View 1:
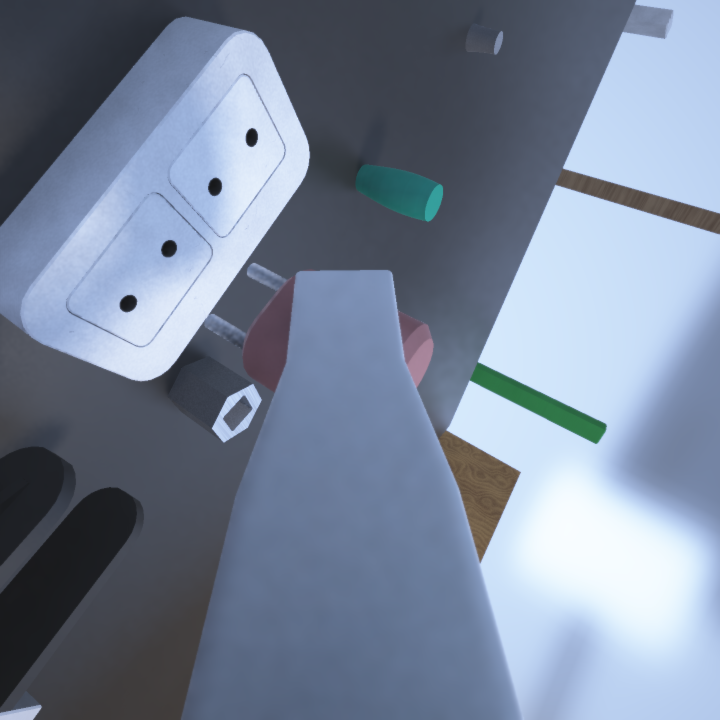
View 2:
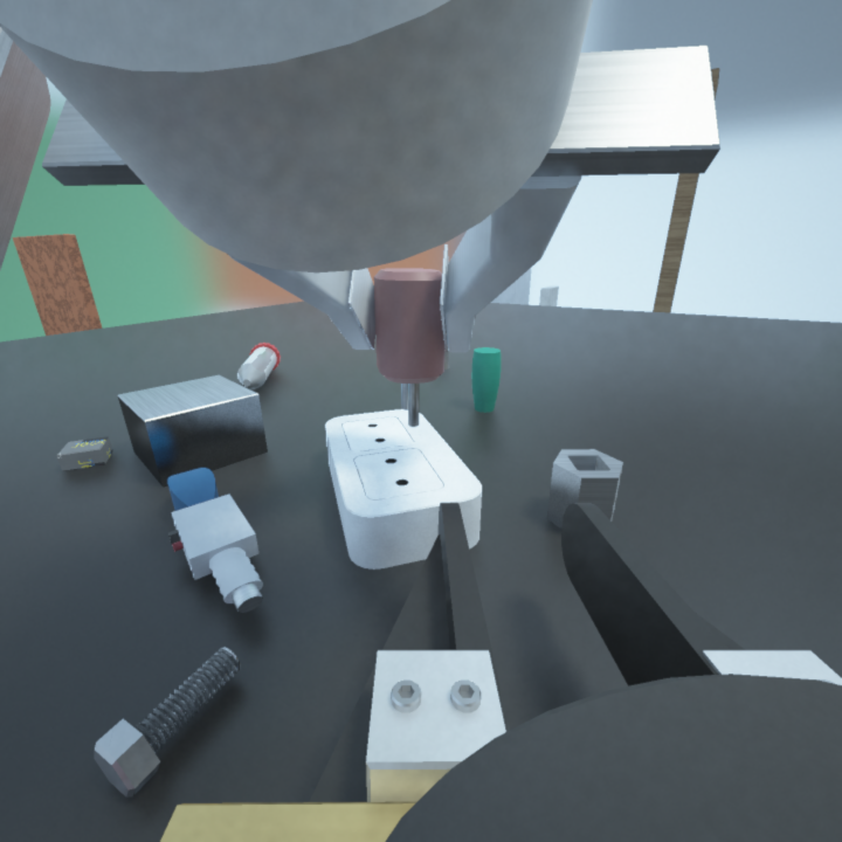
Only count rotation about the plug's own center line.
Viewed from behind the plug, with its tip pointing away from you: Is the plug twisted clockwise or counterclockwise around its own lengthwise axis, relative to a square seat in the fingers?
Counterclockwise
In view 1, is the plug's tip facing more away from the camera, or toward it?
Away
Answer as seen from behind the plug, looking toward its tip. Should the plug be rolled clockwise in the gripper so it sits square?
Yes
